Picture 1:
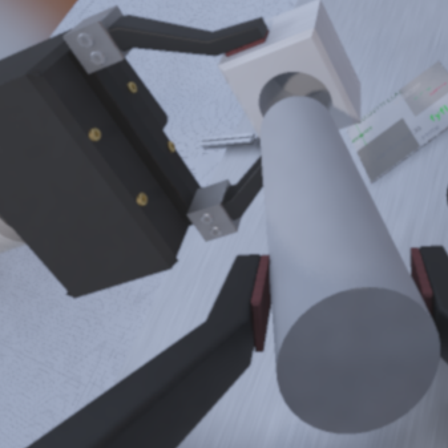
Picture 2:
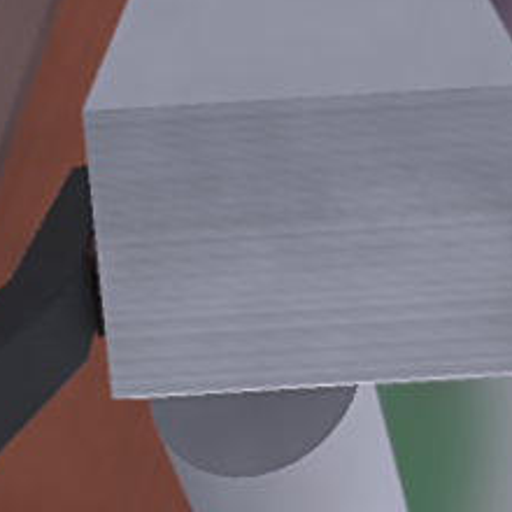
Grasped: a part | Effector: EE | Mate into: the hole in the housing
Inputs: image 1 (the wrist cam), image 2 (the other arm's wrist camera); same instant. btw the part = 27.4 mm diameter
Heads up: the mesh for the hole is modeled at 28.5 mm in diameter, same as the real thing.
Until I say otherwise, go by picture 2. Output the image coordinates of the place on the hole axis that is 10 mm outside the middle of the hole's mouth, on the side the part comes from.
(293, 343)

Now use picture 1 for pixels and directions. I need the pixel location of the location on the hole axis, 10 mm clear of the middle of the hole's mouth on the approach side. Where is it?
(292, 118)

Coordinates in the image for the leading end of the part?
(297, 132)

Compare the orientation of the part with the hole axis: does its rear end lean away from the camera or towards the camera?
Towards

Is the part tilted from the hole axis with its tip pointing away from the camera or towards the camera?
Away

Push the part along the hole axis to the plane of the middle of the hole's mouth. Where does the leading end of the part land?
(301, 114)

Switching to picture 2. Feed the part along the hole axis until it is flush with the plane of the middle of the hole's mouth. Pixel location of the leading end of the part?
(249, 275)

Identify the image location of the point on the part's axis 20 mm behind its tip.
(286, 452)

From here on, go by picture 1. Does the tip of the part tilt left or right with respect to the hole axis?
Left

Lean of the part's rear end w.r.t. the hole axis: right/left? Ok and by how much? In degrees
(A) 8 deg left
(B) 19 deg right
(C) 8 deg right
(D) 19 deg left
C

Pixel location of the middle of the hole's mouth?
(295, 104)

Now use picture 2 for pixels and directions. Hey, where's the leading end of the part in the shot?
(255, 361)

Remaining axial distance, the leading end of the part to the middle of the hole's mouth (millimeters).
12.1 mm

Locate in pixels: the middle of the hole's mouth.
(289, 272)

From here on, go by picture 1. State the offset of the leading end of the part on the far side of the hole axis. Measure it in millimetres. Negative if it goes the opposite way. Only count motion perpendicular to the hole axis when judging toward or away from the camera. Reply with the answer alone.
+4.0

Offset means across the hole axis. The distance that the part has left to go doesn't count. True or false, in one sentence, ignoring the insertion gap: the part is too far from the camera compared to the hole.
True, it is too far from the camera.

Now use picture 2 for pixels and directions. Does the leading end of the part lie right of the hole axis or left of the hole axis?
Left

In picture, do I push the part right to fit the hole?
Yes
